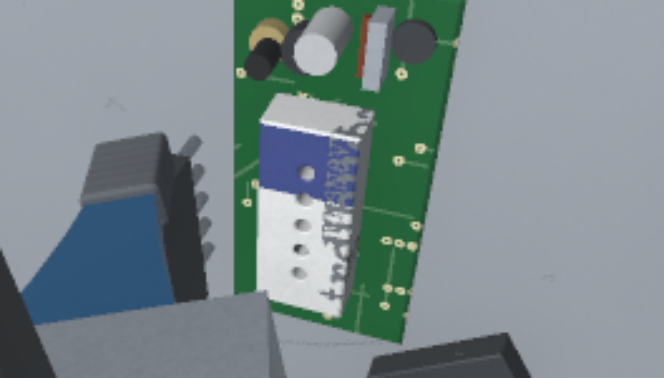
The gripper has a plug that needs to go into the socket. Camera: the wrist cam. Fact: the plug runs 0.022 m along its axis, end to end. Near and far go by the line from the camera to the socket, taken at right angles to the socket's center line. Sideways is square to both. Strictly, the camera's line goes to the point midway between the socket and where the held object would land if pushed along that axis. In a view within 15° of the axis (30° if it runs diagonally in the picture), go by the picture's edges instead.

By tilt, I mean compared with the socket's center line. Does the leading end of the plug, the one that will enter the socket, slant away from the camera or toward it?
toward

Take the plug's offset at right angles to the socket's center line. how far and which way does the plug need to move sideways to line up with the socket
16 mm right

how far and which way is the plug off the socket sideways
16 mm left

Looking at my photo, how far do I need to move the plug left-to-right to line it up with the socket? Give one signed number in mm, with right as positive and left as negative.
+16 mm

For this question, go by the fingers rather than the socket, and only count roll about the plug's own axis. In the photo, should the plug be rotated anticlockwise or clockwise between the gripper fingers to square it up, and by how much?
It should be rotated 9° anticlockwise between the fingers.

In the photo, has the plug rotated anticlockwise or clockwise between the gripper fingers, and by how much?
It has rotated 9° clockwise between the fingers.

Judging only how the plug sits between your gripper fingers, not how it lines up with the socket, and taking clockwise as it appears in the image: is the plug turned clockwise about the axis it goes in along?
Yes

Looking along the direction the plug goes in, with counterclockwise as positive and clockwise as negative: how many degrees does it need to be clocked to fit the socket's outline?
-4°
